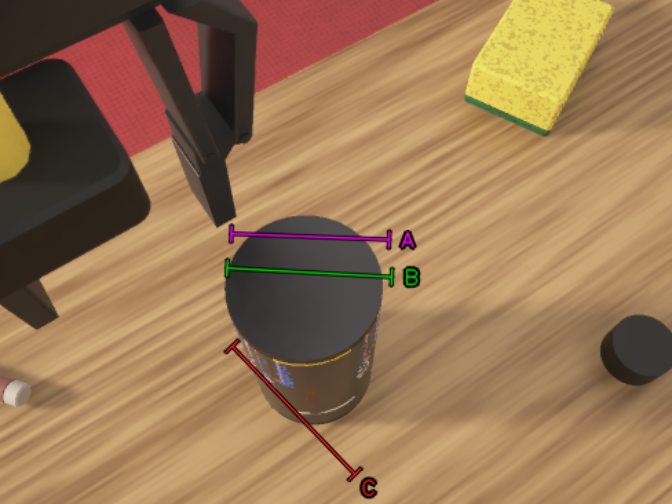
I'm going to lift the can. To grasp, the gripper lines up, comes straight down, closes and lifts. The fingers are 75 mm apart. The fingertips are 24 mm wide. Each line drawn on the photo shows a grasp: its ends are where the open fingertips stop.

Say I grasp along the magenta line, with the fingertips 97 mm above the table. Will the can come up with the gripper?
No.
